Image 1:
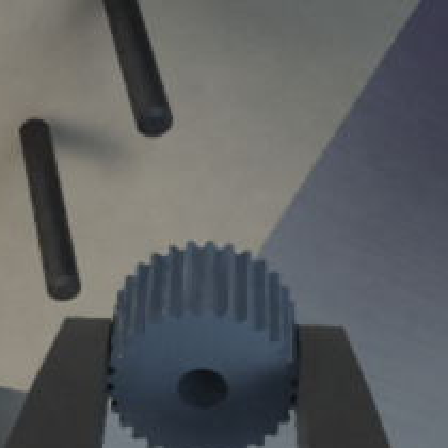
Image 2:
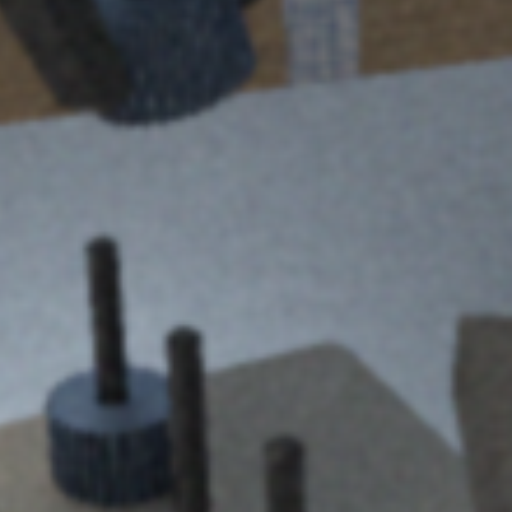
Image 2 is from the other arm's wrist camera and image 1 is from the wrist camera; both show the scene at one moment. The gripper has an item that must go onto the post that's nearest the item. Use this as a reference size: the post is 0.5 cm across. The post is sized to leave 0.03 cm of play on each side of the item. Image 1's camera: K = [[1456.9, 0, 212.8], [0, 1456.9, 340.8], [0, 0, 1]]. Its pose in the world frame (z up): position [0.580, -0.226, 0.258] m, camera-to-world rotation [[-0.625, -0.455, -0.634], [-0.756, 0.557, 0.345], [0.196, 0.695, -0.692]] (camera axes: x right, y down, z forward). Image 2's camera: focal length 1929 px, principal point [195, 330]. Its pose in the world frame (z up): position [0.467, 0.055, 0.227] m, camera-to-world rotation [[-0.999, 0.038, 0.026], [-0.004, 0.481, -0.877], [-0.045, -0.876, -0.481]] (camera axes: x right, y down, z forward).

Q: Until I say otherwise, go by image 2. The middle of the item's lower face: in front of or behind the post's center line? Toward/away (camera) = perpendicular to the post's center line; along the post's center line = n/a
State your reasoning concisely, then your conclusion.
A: Image 2: leading end at [176, 84], post at [183, 331]
Image 1: leading end at [204, 317], post at [155, 126]
Let g be the gap along the axis, d the offset away from image 2's camera, and s the offset to the right in image 2
s ≈ 0.8 mm
In image 2 it looks 30.5 mm out along the axis: 0.88 g + 0.48 d = 30.5
In image 1 it looks -0.6 mm across the axis (right is positive): 0.86 d + 0.5 s = -0.6
Solving: g = 35.3 mm, d = -1.2 mm
Final answer: in front

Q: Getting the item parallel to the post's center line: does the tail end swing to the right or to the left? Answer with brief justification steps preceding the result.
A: Leading end at [176, 84]
10 mm back along its center line: [151, 12]
If it were straight, that would be at [172, 7]
The difference has a component of 20.8 px to the left
At about 8.26 px/mm, that's 20.8 / 8.26 = 2.5 mm
Its tail end leans asin(2.5 / 10) = 14° that way, so its leading end points to the right
Final answer: right

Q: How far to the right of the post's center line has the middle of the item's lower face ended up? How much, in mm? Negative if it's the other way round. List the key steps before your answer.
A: Leading end at [176, 84], post at [183, 331]
Gap along the axis ≈ 35.4 mm
Pushed straight on, it lands at [189, 335]
Its miss has a component of 6.1 px to the right
Scale that way ≈ 7.53 px/mm
Offset = 6.1 / 7.53 = 0.8 mm
Final answer: 0.8
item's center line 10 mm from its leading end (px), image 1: [203, 369]
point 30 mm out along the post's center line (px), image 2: [171, 122]
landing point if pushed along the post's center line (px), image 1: [153, 135]

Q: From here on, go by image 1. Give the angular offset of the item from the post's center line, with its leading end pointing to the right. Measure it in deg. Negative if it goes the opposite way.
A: 10

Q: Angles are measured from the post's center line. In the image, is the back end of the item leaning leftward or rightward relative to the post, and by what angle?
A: Leftward, 10°
